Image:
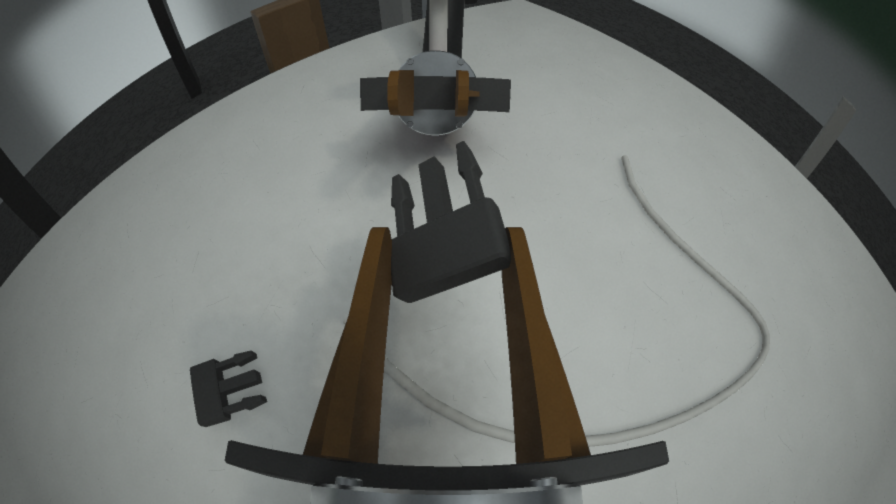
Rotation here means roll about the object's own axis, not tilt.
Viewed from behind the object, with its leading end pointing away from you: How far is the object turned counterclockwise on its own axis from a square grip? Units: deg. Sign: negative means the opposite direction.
29
